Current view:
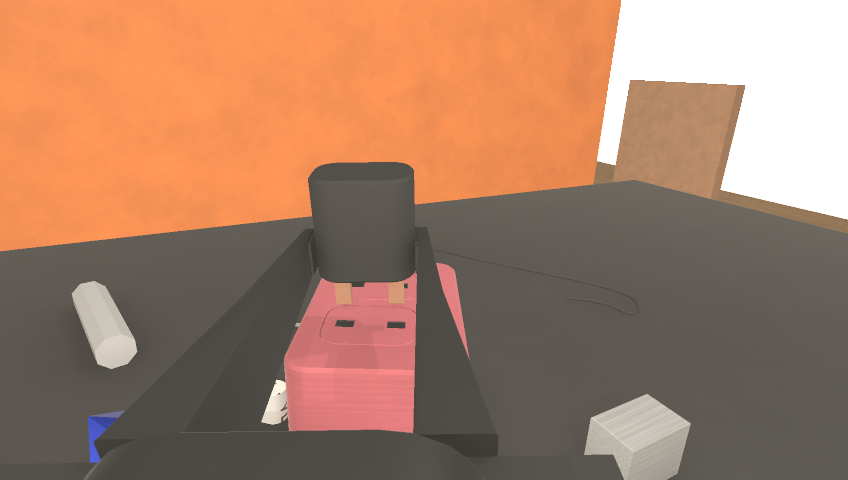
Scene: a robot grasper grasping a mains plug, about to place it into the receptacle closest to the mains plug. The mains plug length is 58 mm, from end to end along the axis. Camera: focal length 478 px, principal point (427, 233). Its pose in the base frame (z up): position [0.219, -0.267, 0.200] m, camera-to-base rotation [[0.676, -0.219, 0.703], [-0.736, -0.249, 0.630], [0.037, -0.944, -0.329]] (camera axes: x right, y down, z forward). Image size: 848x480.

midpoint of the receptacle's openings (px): (370, 324)
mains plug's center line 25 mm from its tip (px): (367, 249)
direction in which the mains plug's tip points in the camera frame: [0.01, 0.91, 0.42]
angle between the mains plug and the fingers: 90.0°
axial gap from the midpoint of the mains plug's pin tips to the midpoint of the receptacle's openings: 11 mm
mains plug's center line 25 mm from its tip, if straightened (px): (370, 246)
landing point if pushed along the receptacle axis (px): (371, 324)

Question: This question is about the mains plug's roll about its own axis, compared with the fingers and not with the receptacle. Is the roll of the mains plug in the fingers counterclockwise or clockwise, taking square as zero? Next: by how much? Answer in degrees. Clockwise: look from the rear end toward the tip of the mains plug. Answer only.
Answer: 0.0°

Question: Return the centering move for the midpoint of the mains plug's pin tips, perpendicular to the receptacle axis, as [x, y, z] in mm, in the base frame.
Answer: [0.0, 0.2, 0.0]

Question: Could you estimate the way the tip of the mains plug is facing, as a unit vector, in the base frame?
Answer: [0.10, 0.03, -0.99]

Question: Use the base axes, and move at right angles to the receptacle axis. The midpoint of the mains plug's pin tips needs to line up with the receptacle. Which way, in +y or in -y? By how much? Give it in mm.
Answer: 0 mm

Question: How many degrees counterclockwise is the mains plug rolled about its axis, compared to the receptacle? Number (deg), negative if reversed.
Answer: 0.0

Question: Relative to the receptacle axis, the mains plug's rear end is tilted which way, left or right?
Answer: left

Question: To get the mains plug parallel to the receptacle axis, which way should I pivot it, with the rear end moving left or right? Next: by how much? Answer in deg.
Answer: 3.2° right

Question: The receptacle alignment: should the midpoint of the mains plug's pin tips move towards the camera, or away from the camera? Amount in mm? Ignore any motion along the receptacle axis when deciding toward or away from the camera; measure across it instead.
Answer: 0 mm

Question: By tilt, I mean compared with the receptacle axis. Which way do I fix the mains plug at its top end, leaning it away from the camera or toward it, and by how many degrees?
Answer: Away from the camera, 5.2°

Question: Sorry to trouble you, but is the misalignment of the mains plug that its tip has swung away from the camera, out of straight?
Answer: Yes

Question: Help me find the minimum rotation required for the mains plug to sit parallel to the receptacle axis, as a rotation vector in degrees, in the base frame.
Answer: [-2, 6, 0]
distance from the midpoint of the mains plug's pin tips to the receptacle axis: 0 mm
